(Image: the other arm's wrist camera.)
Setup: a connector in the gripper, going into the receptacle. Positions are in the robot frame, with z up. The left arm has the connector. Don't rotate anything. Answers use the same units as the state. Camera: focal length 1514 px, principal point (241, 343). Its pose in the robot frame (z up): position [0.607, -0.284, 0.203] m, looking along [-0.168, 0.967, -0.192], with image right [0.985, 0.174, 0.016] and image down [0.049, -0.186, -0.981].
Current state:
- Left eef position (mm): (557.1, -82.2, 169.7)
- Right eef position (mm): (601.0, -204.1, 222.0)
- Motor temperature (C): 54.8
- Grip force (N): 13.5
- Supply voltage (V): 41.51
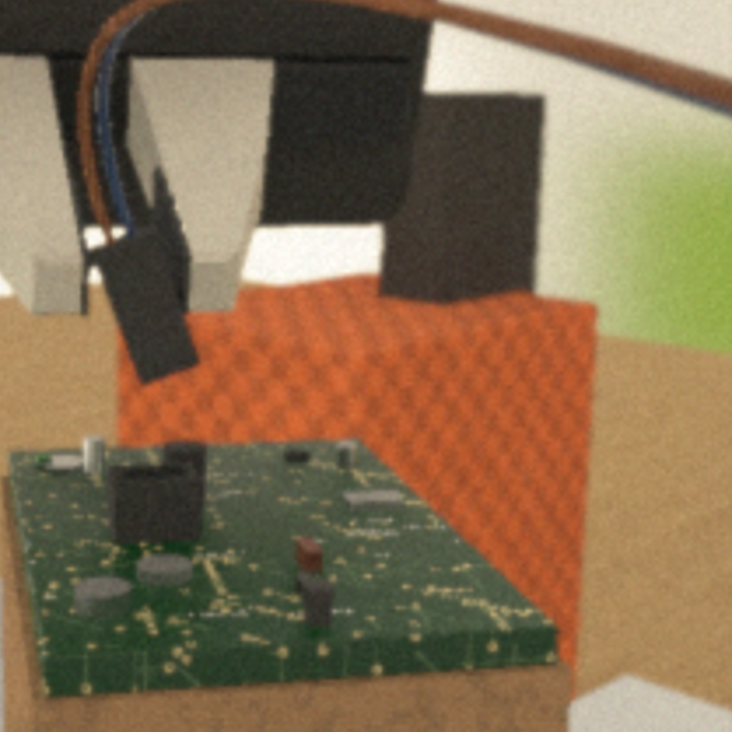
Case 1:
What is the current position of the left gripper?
(557.1, -82.2, 169.7)
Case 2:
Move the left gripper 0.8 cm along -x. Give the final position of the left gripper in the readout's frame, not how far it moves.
(549.1, -82.2, 169.7)
